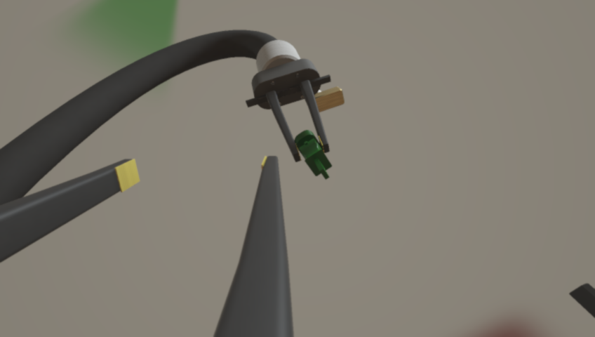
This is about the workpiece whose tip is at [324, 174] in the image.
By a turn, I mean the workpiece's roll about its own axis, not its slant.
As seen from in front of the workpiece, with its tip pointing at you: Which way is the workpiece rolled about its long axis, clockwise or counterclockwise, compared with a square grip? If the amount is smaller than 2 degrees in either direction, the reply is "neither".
Counterclockwise
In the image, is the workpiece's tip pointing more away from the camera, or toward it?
Toward
